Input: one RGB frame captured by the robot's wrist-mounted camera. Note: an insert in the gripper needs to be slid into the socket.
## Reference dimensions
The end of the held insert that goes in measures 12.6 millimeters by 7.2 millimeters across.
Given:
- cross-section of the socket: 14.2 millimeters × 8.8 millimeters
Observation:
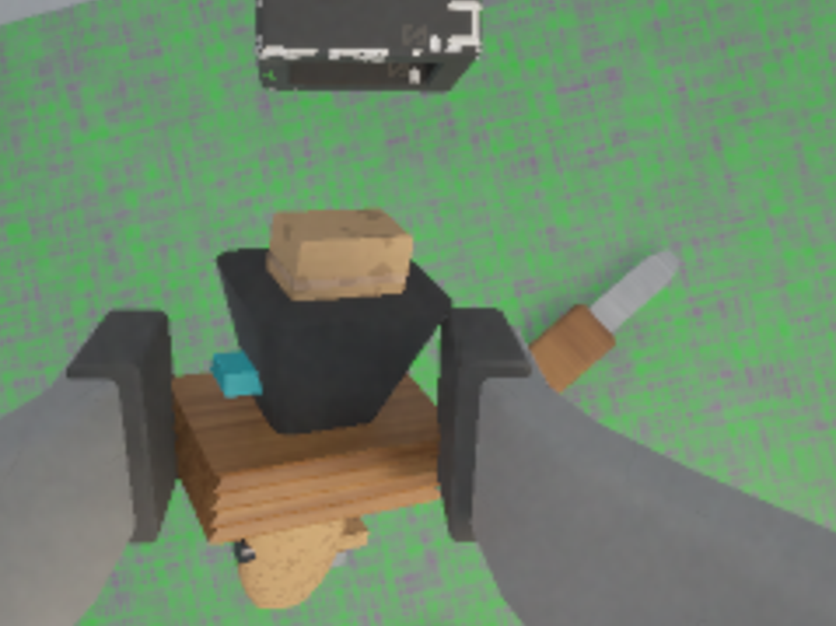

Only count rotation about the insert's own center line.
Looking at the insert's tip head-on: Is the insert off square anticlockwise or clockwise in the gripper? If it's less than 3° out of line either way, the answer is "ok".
anticlockwise

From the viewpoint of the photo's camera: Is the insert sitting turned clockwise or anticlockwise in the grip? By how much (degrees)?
25° anticlockwise

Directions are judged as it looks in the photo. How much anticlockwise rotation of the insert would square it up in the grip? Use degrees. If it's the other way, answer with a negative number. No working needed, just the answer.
-25

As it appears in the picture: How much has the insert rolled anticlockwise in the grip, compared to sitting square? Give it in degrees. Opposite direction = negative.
+25

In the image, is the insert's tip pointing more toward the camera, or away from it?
toward
